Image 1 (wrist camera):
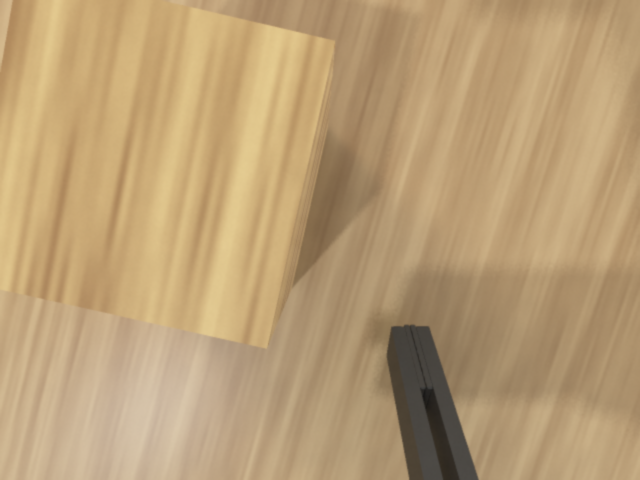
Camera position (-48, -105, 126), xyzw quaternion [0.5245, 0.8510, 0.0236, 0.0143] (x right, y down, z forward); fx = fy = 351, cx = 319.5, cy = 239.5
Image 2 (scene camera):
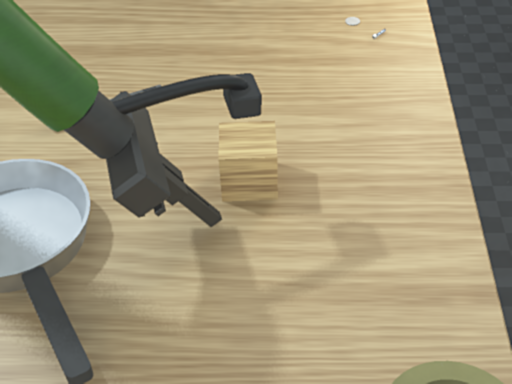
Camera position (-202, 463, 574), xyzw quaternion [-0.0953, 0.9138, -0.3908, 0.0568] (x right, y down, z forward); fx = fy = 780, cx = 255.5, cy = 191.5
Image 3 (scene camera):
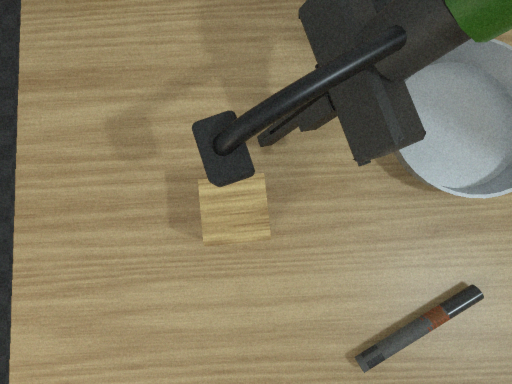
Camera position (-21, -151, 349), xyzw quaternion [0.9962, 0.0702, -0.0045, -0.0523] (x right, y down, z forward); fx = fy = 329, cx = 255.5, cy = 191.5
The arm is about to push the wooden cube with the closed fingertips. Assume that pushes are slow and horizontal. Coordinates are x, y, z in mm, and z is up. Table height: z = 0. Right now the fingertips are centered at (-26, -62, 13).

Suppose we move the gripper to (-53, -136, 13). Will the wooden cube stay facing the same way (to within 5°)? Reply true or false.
false
